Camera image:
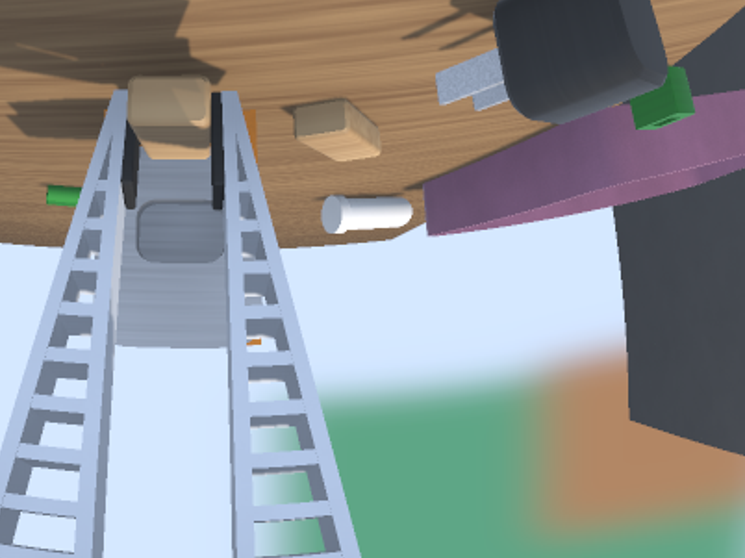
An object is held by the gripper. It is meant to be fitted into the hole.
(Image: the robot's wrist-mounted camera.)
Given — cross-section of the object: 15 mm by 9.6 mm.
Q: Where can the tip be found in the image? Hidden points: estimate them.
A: (179, 140)
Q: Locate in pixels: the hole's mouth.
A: (180, 231)
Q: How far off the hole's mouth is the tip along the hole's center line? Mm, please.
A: Hard to tell from nearly end-on: probably 0 to 8 mm. A look from the side would settle it.
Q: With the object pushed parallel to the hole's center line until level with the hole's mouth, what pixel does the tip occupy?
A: (179, 141)
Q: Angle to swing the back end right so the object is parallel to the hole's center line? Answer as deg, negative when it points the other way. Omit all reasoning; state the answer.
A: +1
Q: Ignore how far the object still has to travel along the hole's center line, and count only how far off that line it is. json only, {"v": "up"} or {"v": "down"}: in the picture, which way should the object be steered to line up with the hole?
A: {"v": "down"}
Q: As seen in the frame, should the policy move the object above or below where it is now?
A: Below
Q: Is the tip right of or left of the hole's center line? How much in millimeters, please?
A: left, 0.6 mm
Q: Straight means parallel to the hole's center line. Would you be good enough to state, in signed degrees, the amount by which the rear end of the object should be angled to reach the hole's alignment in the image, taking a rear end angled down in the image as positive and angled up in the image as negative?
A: -2°
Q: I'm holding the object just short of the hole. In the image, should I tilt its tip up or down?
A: Down
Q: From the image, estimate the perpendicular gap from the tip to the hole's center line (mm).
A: 21.8 mm
